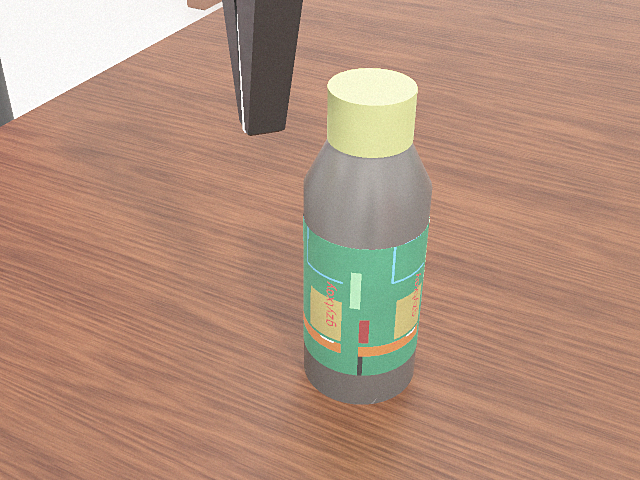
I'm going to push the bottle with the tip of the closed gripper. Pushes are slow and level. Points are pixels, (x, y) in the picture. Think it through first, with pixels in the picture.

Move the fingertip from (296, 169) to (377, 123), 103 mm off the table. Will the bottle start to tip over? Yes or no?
Center of mass: (364, 257)
The push is 103 mm up, and the edge of the base is 22 mm past the center of mass.
Tipping takes table friction over about 0.2, and most tables have more.
Answer: Yes
